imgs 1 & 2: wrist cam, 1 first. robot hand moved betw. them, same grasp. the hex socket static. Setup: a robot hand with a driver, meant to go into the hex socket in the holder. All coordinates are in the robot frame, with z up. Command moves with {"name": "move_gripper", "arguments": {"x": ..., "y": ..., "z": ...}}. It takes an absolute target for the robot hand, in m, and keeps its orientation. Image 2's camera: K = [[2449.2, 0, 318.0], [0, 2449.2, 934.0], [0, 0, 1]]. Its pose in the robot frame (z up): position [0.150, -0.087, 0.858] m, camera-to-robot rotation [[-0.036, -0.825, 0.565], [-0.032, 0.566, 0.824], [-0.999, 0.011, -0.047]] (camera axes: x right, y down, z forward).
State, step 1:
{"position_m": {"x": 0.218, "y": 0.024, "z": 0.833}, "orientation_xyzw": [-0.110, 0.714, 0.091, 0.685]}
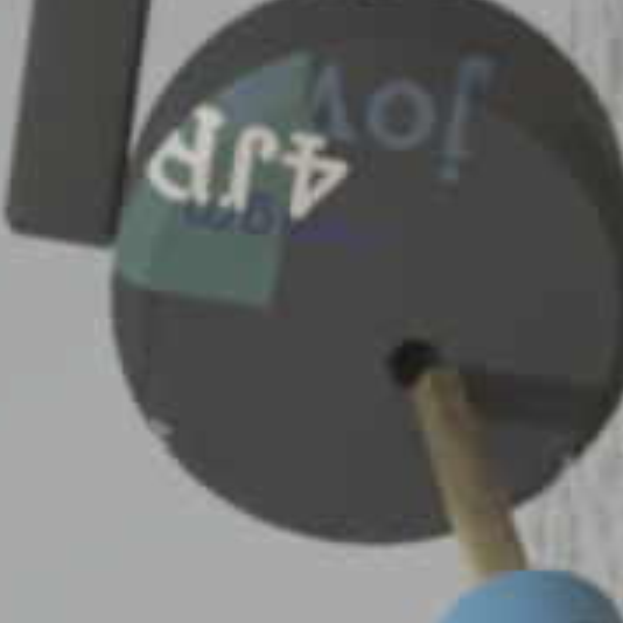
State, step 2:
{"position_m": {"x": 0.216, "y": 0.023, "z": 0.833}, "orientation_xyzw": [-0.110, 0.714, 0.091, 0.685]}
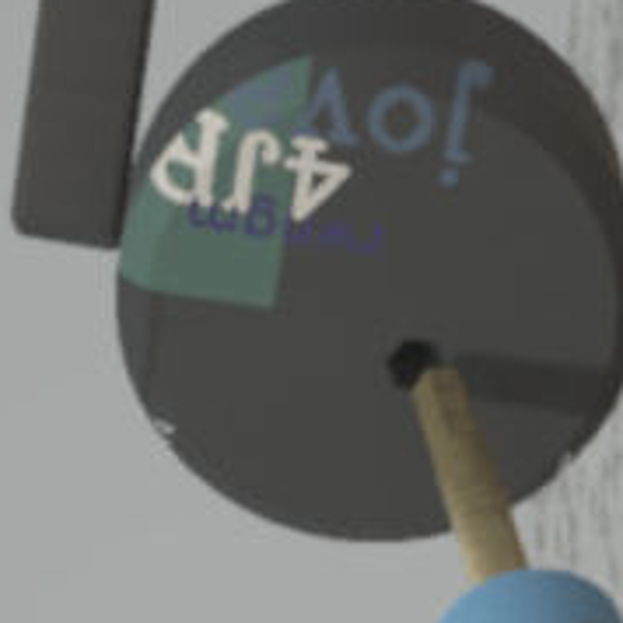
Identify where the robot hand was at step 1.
{"x": 0.218, "y": 0.024, "z": 0.833}
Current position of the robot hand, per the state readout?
{"x": 0.216, "y": 0.023, "z": 0.833}
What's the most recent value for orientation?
[-0.110, 0.714, 0.091, 0.685]
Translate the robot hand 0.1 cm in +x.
{"name": "move_gripper", "arguments": {"x": 0.217, "y": 0.023, "z": 0.833}}
